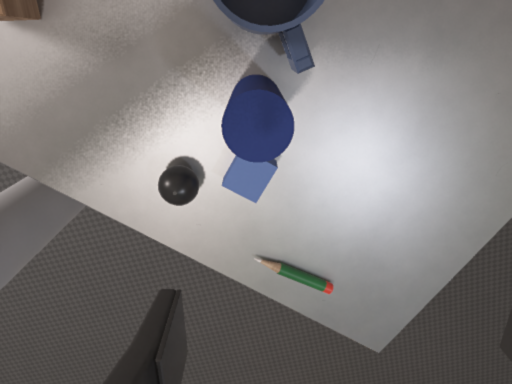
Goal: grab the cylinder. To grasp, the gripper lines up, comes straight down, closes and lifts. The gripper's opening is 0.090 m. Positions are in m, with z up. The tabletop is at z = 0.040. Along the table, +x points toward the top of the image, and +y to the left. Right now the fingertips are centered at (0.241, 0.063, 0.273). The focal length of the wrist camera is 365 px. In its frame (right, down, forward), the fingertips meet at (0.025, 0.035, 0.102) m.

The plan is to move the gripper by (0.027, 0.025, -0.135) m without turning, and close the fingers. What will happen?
It's held firmly, and lifts cleanly.

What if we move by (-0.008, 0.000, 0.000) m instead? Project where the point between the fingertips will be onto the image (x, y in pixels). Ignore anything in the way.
(344, 340)
